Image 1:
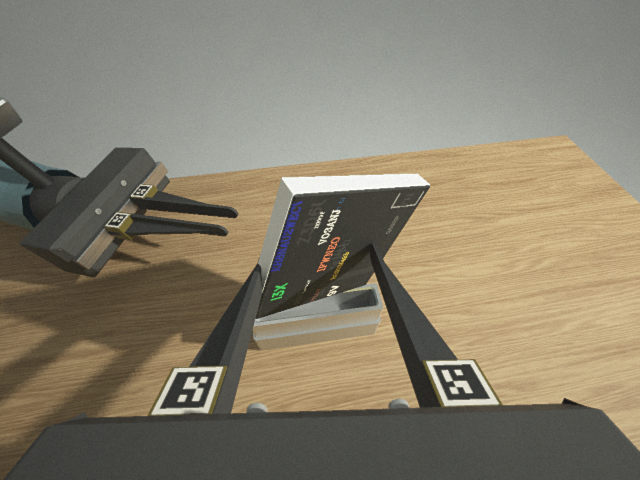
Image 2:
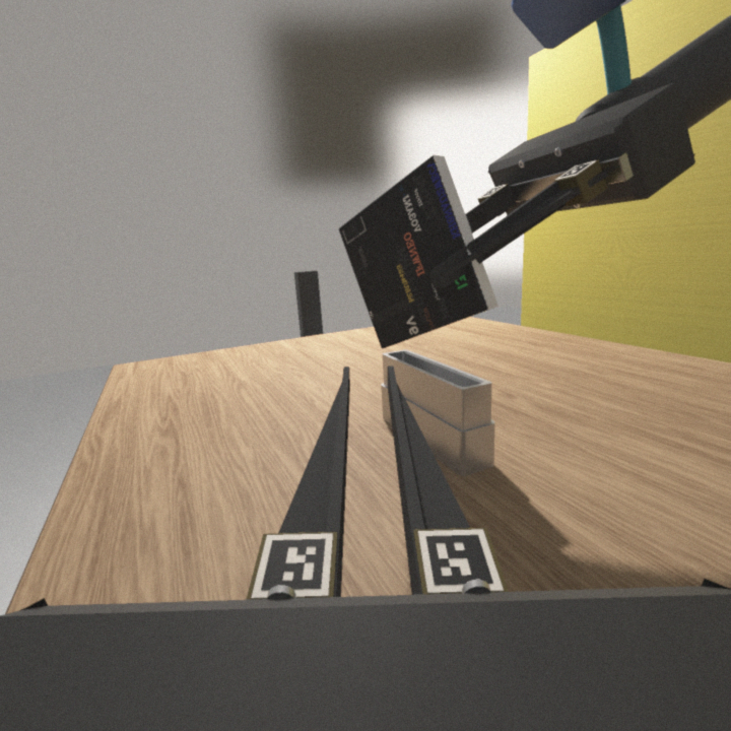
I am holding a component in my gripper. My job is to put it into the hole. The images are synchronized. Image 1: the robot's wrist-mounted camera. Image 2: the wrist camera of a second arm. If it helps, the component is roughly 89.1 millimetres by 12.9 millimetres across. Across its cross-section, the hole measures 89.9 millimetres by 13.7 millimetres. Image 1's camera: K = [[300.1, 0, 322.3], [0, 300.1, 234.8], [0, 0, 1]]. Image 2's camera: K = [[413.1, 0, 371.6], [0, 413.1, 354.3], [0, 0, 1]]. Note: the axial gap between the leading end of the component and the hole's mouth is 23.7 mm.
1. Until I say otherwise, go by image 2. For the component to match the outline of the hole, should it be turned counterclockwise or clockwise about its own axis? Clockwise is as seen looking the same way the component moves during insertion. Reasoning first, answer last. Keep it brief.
Across its bottom, its midline runs from [386, 347] to [493, 308]
Matched to the hole, that would run from [403, 341] to [474, 314]
So it's rolled about 21° counterclockwise
Answer: clockwise
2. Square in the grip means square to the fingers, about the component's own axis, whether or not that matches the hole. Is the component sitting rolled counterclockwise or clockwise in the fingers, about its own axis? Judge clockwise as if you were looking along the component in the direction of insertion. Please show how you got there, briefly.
Across its bottom, its midline runs from [386, 347] to [493, 308]
Square in the fingers, that would run from [411, 338] to [464, 318]
So it's rolled about 30° counterclockwise
Answer: counterclockwise
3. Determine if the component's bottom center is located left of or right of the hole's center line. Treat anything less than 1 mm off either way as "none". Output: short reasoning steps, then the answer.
Bottom at [433, 330], hole at [429, 366]
Gap along the axis ≈ 23.7 mm
Pushed straight in, it lands at [434, 366]
Its miss has a component of 5.0 px right
Scale that way ≈ 1.55 px/mm
Offset = 5.0 / 1.55 = 3.2 mm
Answer: right
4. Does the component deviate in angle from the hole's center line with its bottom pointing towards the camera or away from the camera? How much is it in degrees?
towards, 12 deg
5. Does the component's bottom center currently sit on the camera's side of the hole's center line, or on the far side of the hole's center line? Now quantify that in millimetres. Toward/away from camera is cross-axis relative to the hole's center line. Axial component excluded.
camera's side, 0.5 mm
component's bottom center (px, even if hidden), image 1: [313, 293]
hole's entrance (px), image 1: [316, 304]
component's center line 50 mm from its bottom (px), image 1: [338, 240]
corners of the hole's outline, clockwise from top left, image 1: [254, 303], [373, 287], [377, 304], [254, 321]
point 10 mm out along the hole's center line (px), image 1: [315, 298]
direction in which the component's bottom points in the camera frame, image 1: [-0.31, 0.72, 0.62]
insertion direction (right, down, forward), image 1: [0.00, 0.60, 0.80]
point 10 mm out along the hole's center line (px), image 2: [428, 351]
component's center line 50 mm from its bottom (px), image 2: [406, 256]
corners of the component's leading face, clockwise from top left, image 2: [381, 349], [488, 309], [497, 306], [391, 345]
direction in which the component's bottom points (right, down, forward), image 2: [0.34, 0.94, 0.00]
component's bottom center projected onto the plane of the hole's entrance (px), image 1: [313, 307]
